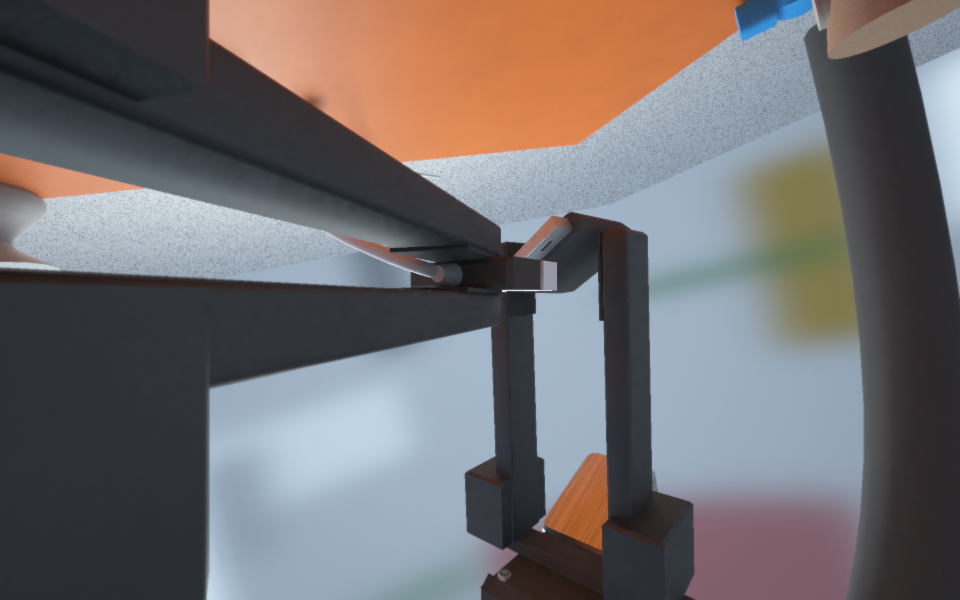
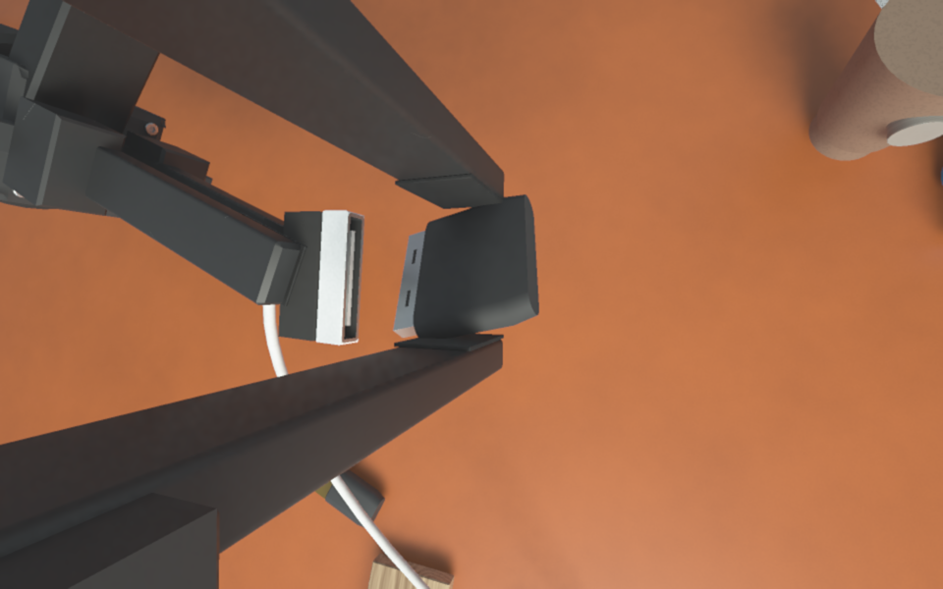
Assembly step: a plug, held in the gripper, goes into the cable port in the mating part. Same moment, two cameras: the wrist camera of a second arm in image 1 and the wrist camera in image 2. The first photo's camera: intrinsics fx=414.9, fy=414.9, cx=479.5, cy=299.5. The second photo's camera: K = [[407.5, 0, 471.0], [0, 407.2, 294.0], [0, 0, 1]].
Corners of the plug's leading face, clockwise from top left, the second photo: [408, 235], [416, 244], [402, 338], [392, 330]
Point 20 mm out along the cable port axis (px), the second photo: [415, 282]
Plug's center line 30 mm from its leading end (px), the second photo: [501, 258]
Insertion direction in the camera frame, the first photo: [-0.62, 0.00, -0.79]
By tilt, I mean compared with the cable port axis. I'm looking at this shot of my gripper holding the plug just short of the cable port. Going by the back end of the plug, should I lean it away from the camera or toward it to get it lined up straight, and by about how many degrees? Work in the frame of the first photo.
Away from the camera, 16°
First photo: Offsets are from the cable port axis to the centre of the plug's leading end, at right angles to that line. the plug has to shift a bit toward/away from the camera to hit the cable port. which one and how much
toward, 1.9 mm
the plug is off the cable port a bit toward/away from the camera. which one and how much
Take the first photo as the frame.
away, 1.9 mm
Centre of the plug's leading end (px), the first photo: [522, 253]
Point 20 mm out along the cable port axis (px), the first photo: [537, 280]
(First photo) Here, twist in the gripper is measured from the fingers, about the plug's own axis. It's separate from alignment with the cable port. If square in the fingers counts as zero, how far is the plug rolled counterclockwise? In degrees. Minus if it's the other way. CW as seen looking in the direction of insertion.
-31
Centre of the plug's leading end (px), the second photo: [405, 283]
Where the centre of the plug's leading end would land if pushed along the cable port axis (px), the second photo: [372, 281]
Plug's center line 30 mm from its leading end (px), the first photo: [582, 259]
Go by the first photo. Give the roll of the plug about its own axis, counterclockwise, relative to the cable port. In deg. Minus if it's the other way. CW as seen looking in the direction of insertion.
-31
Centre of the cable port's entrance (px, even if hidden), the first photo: [505, 278]
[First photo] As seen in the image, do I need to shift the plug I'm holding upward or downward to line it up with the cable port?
downward
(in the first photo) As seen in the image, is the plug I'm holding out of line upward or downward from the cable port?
upward
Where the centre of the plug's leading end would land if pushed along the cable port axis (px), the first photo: [503, 249]
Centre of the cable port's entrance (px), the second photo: [353, 278]
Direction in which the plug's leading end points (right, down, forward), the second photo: [-0.90, 0.21, 0.39]
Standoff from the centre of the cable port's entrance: 11.4 mm
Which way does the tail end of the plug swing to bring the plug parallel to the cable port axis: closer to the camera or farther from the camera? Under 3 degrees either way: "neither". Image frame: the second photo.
neither
